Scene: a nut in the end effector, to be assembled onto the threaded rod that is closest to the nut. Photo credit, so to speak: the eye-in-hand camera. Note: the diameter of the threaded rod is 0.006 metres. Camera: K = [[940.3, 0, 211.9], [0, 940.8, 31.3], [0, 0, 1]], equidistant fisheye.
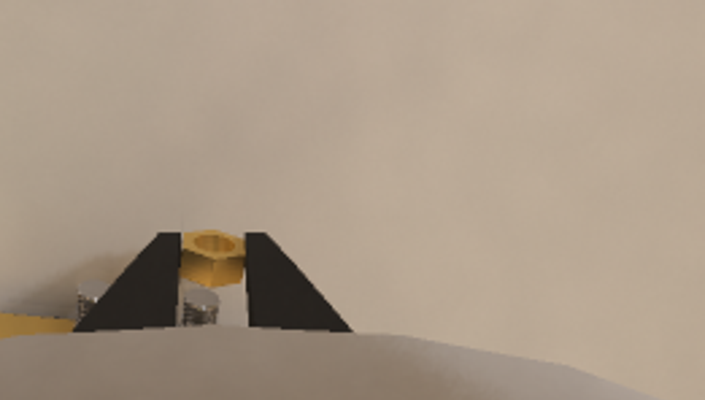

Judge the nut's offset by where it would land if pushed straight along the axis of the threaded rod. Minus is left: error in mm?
0.7 mm
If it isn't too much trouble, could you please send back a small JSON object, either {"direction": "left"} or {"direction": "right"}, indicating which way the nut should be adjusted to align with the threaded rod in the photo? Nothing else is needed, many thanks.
{"direction": "left"}
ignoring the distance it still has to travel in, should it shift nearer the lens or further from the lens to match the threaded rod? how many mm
further from the lens, 2.2 mm
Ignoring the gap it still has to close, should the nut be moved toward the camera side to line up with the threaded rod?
No
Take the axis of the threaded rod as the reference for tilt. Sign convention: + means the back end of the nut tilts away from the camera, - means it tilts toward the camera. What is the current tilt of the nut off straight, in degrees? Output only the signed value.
+7
